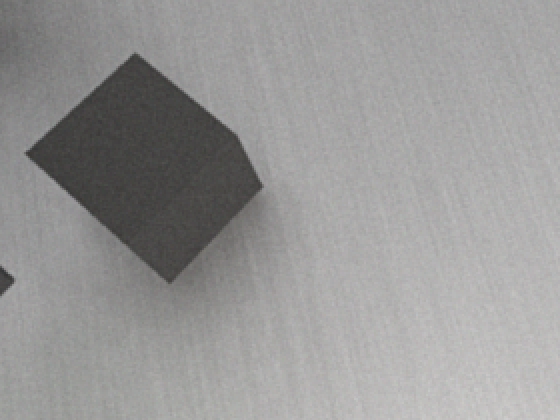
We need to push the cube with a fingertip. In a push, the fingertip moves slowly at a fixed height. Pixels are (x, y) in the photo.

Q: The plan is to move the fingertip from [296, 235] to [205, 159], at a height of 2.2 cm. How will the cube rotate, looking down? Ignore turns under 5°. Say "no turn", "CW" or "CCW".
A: CCW
